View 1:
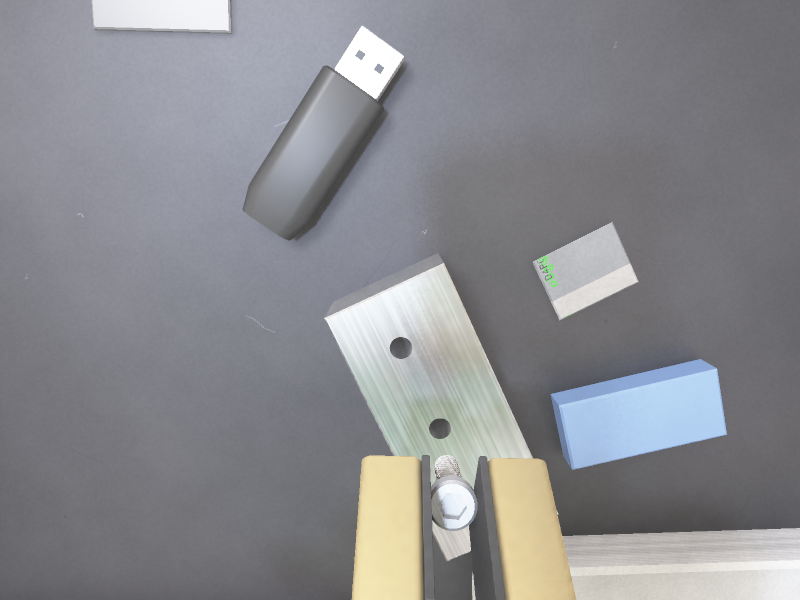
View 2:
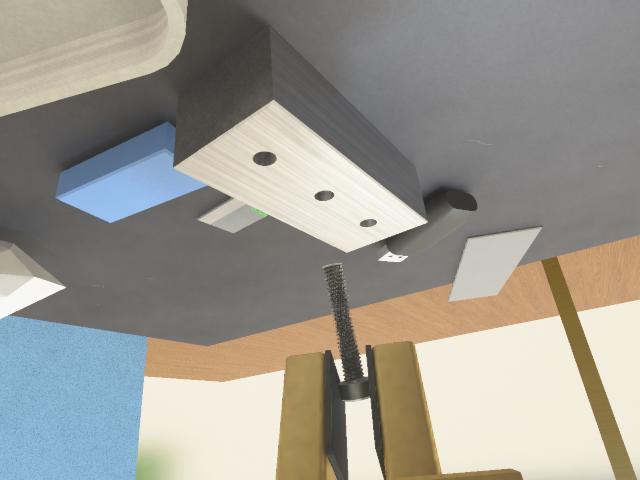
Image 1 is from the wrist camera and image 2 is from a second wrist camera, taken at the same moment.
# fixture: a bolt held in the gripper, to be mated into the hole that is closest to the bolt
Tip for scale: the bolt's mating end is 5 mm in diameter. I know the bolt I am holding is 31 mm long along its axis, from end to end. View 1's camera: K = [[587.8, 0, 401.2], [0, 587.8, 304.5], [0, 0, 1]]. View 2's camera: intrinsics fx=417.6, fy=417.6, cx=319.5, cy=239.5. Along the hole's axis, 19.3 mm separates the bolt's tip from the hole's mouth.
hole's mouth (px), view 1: (440, 428)
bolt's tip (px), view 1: (446, 466)
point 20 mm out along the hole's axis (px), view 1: (446, 467)
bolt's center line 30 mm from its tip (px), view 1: (452, 505)
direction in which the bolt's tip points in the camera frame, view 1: [0.04, 0.08, 1.00]
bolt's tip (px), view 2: (331, 264)
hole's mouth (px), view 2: (324, 195)
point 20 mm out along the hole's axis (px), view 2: (332, 267)
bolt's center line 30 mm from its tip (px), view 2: (357, 394)
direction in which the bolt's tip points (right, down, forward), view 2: [-0.19, -0.97, 0.18]
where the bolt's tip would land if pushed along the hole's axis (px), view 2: (324, 195)
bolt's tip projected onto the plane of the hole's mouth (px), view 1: (440, 429)
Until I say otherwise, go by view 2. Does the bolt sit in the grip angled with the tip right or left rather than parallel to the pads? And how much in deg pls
left, 3°
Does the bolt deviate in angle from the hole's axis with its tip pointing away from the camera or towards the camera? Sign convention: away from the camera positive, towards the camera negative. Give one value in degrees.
-15
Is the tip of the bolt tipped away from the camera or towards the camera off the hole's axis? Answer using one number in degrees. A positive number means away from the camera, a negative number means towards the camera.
-15
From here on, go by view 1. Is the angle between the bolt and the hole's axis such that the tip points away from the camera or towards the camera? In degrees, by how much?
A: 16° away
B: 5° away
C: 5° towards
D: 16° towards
A
